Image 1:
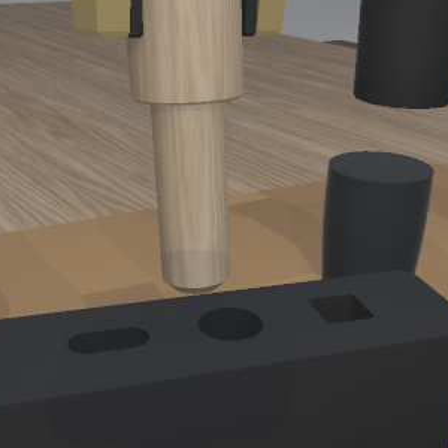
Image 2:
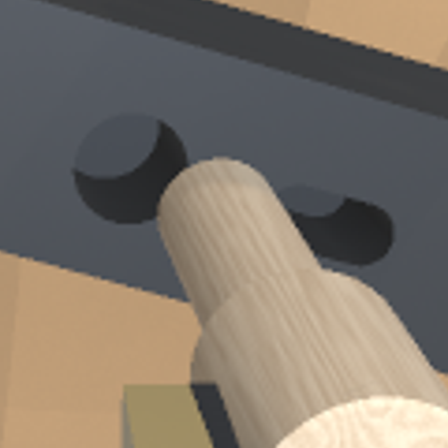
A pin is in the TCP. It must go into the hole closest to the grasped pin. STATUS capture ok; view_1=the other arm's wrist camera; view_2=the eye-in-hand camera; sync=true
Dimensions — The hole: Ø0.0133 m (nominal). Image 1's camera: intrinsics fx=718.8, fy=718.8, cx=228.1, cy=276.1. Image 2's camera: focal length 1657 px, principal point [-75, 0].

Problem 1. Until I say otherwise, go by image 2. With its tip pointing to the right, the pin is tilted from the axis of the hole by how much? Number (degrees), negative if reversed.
0
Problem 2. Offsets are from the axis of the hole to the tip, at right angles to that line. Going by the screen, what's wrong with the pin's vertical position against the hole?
It's low
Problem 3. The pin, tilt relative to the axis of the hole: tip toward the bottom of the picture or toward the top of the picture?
Up
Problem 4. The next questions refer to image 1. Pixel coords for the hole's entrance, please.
[230, 323]
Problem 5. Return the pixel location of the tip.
[196, 284]
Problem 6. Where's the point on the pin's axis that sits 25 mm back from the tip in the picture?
[190, 155]
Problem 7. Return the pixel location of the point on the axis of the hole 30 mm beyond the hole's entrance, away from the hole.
[235, 181]
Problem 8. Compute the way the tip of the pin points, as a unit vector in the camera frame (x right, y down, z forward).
[0.03, 0.93, 0.37]
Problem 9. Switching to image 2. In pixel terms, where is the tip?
[212, 206]
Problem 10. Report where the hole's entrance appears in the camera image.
[130, 169]
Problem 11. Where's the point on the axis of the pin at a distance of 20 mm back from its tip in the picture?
[256, 289]
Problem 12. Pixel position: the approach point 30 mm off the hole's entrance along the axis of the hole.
[182, 258]
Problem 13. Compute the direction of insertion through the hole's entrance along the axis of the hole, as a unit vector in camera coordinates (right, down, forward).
[-0.05, -0.19, 0.98]
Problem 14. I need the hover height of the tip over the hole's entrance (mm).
10.1
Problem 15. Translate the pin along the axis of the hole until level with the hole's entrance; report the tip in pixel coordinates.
[193, 179]
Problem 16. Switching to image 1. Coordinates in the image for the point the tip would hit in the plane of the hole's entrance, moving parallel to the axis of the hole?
[196, 330]
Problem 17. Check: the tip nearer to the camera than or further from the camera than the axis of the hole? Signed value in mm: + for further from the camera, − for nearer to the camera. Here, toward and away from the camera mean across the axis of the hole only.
-3.0
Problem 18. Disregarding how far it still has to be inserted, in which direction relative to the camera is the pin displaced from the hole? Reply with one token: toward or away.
toward
